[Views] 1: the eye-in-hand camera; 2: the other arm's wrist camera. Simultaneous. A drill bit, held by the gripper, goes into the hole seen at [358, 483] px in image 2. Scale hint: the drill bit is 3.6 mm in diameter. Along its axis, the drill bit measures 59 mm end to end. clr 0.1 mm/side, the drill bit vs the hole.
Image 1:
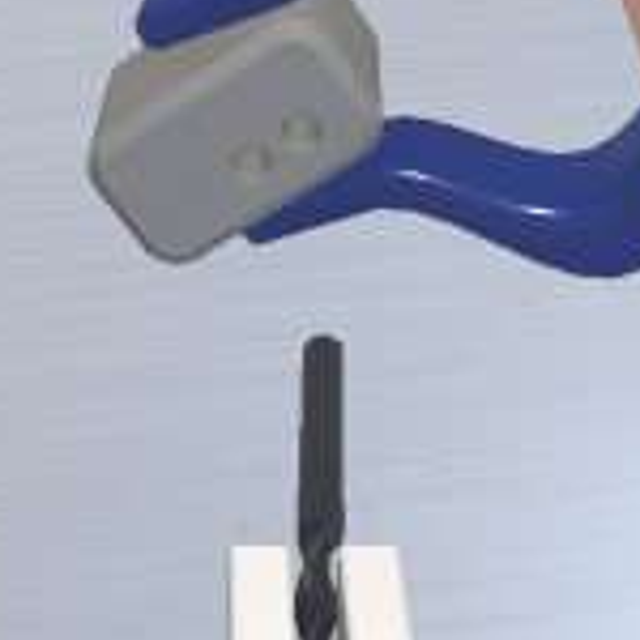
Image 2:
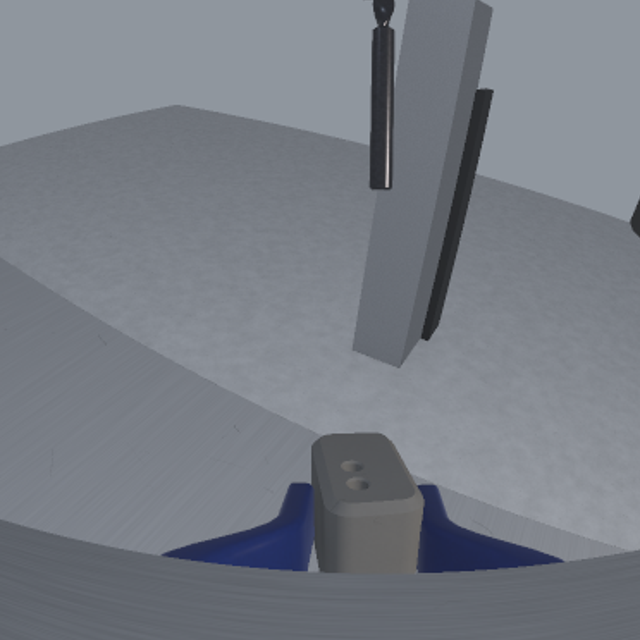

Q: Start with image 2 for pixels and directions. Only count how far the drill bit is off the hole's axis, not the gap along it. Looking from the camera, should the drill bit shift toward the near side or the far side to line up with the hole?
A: Far side
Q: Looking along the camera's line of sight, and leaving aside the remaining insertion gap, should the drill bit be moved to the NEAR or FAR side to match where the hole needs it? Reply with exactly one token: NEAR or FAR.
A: FAR
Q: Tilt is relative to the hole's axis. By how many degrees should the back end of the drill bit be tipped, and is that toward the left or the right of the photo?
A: 2°, toward the right.
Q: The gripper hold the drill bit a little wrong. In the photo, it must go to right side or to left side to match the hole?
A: Left side
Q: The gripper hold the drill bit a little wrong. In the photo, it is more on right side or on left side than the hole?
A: Right side
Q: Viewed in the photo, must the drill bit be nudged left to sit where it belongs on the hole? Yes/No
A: Yes
